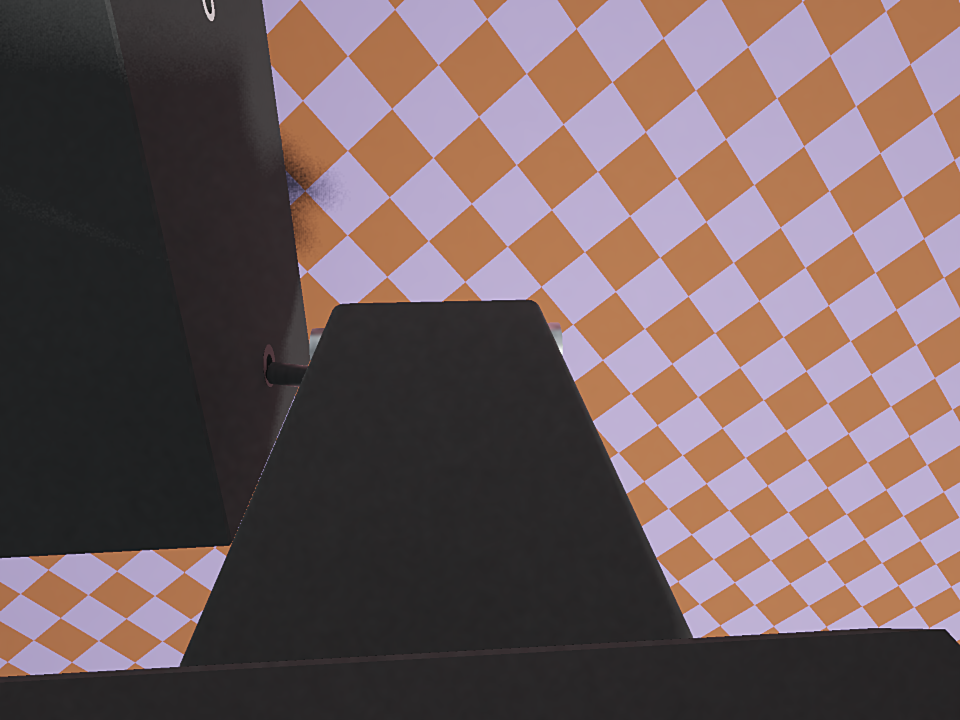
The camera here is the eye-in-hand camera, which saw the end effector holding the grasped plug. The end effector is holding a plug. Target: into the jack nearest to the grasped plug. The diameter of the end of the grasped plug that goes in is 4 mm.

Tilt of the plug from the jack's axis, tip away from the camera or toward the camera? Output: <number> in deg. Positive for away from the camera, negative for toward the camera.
14

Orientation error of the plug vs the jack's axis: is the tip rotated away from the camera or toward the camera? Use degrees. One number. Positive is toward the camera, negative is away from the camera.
-14

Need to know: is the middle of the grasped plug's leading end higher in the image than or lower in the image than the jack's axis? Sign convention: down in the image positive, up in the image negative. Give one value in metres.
0.001

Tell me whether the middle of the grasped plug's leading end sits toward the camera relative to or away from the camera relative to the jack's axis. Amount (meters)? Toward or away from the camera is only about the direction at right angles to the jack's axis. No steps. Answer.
Toward, 0.002 m

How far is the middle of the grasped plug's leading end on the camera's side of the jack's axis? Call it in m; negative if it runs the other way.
0.002

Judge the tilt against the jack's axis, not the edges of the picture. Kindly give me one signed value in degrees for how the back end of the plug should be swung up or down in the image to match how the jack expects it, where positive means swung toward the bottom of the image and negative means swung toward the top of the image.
-8°

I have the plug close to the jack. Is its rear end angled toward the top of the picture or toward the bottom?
Bottom
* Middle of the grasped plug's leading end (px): (269,372)
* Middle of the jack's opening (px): (269,365)
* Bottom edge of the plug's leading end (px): (268,380)

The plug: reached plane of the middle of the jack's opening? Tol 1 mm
Yes
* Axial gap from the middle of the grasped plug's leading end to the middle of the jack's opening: 0.001 m
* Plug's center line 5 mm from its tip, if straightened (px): (297,371)
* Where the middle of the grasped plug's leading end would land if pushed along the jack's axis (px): (266,372)
